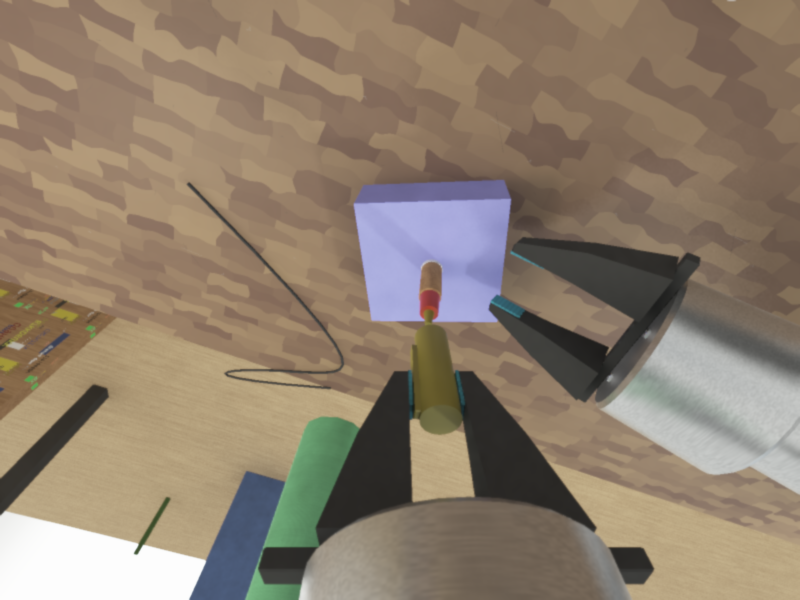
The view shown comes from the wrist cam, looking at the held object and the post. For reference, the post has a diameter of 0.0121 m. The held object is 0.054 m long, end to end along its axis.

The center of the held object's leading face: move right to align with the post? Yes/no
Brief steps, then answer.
Leading end at (430, 337), post at (428, 324)
Gap along the axis ≈ 9.7 mm
Pushed straight on, it lands at (431, 325)
Its miss has a component of 3.2 px right
Scale that way ≈ 1.85 px/mm
Offset = 3.2 / 1.85 = 1.7 mm
Answer: no

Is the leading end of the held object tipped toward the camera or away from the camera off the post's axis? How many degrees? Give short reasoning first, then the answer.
If it were straight, the held object would be seen about 43° from end-on
It's seen about 37° from end-on
Its tail end leans 43 - 37 = 6° toward the camera, so its leading end points away from the camera
Answer: away, 6°
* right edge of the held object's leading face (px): (447, 337)
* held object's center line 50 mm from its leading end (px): (439, 411)
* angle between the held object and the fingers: 0°
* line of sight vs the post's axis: 41°
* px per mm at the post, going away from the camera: 1.4
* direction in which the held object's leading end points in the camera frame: [0.00, -0.51, 0.86]
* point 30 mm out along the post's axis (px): (425, 365)
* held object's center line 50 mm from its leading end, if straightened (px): (426, 420)
